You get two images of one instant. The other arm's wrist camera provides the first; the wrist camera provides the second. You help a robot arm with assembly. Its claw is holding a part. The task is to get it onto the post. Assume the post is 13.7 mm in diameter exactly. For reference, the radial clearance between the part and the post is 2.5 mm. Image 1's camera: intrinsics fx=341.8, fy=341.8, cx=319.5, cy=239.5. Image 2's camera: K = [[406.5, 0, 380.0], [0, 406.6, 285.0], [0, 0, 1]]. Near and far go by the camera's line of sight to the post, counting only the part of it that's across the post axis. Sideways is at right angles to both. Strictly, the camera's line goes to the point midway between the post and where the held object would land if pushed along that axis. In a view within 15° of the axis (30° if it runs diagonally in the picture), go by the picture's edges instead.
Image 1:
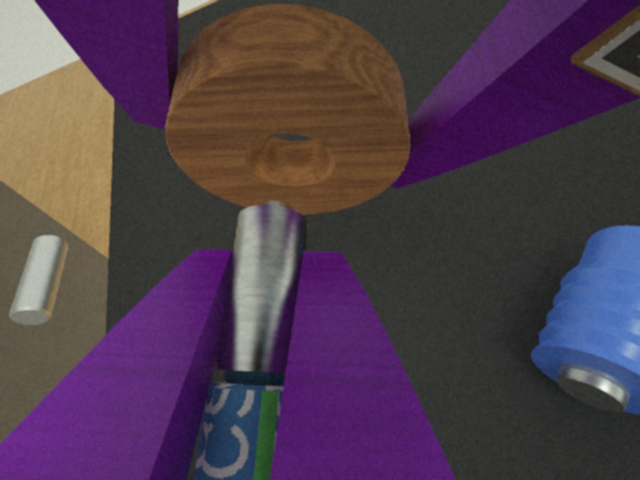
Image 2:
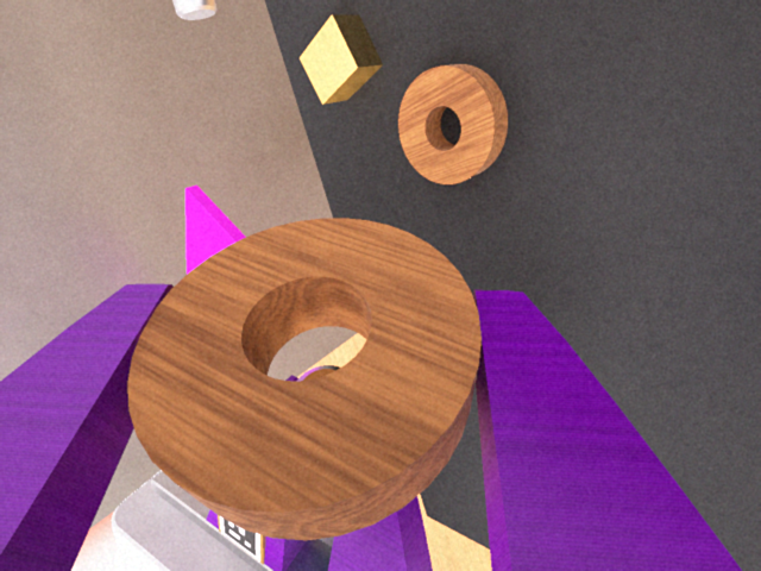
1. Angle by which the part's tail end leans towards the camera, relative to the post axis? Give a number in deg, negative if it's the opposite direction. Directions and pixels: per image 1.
-1
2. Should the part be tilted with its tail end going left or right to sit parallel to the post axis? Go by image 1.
right
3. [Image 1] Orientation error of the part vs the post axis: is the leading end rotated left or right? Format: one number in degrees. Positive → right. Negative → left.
2
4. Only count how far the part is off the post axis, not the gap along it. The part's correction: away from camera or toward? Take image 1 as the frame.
Away from the camera.
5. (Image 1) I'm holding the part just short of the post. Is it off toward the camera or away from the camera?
It's off toward the camera.
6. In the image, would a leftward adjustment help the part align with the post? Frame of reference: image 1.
Yes
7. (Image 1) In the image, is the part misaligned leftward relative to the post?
No
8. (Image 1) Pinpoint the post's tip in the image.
(274, 211)
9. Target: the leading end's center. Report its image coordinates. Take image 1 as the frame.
(290, 163)
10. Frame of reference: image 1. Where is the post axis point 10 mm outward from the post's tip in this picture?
(278, 169)
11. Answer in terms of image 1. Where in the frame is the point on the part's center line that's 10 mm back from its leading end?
(292, 125)
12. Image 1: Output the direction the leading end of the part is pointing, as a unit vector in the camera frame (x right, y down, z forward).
[-0.01, 0.93, -0.38]
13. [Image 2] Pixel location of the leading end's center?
(322, 371)
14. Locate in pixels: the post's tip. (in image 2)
(323, 391)
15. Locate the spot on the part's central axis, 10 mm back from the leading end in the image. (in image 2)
(311, 335)
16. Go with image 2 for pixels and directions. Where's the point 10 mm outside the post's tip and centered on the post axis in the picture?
(314, 363)
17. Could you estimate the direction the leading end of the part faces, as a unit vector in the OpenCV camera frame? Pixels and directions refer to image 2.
[0.07, 0.68, 0.73]
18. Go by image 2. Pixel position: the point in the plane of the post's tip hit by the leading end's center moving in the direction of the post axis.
(331, 401)
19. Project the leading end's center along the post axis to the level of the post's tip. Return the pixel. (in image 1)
(286, 209)
